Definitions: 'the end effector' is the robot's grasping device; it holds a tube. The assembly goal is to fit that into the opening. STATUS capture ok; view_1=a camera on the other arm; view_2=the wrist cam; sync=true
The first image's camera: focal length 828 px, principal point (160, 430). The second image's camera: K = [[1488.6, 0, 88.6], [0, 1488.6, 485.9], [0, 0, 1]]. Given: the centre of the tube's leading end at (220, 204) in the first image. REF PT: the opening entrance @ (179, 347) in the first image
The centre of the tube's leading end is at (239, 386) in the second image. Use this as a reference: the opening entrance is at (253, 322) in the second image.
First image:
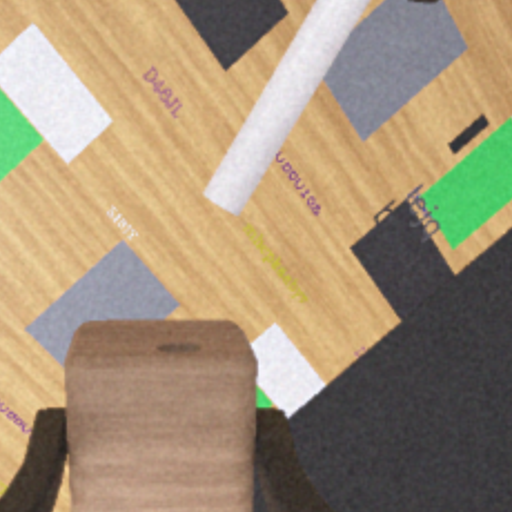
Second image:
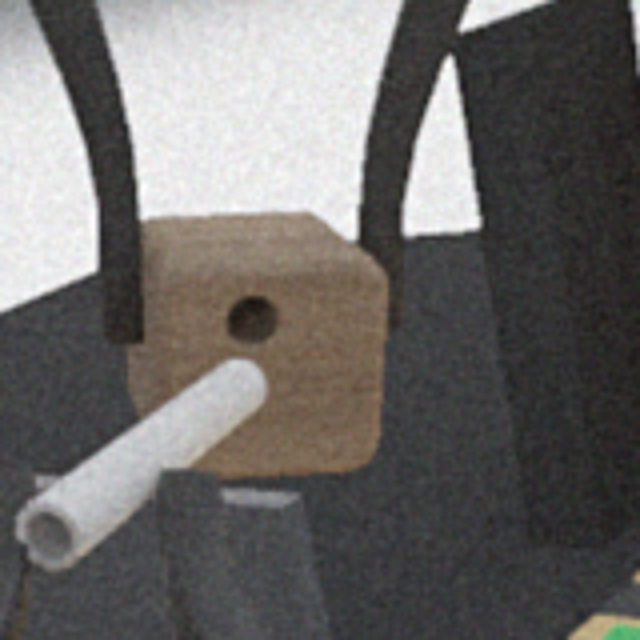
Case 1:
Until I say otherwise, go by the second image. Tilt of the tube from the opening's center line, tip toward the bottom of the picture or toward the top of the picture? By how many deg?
Down, 2 deg

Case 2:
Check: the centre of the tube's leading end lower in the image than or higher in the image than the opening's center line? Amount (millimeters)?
Lower, 1.2 mm
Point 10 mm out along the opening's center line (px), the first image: (179, 285)
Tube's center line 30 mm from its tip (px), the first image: (332, 17)
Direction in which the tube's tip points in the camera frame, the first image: [-0.51, 0.80, 0.33]
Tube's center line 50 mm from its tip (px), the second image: (54, 530)
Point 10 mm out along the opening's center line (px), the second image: (269, 344)
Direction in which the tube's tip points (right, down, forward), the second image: [0.41, -0.31, 0.86]
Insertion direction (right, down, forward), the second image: [-0.11, -0.38, 0.92]
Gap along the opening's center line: 22.2 mm
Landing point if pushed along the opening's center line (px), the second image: (204, 332)
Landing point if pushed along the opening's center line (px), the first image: (217, 345)
